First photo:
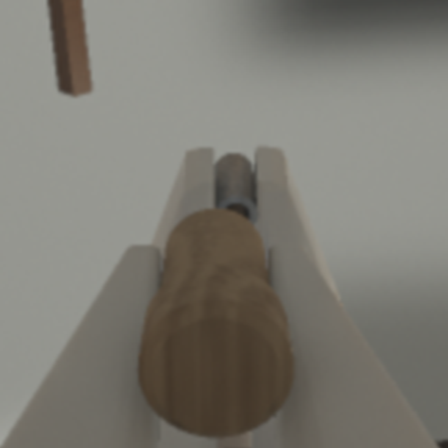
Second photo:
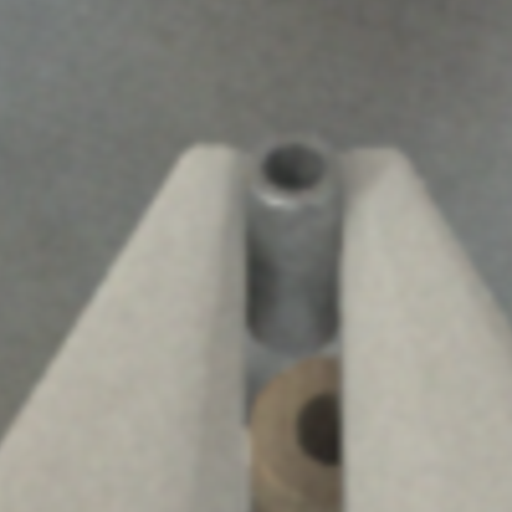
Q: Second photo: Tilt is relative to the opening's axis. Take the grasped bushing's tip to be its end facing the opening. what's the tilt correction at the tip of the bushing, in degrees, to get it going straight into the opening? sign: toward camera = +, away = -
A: -9°
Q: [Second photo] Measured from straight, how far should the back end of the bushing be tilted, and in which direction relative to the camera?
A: 9°, toward the camera
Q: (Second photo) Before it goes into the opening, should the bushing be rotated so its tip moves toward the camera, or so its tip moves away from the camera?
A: It should be rotated so its tip moves away from the camera.
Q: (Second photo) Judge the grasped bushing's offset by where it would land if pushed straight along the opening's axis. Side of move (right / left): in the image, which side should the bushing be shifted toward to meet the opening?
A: Right
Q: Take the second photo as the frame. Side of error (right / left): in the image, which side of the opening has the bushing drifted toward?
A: Left
